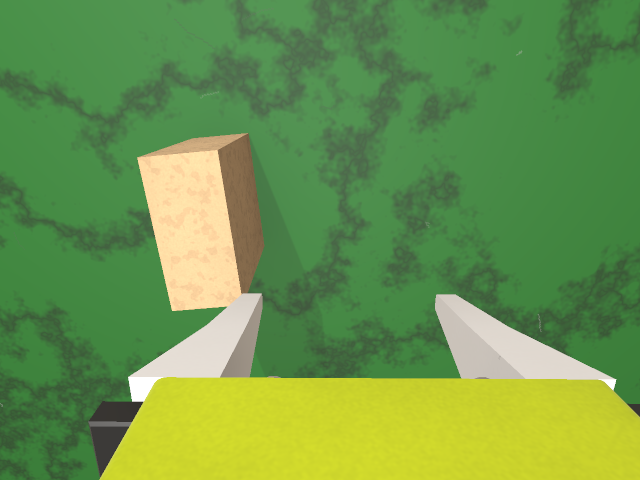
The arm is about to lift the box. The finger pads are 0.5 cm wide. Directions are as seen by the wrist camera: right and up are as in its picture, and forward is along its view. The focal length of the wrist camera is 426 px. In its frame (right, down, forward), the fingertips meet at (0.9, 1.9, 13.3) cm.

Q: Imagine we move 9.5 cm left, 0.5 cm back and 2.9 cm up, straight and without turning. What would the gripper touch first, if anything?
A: Nothing

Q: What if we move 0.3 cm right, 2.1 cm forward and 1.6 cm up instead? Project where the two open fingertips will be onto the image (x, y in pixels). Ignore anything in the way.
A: (277, 247) and (427, 248)

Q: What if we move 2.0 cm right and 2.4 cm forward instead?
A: (324, 290) and (471, 291)
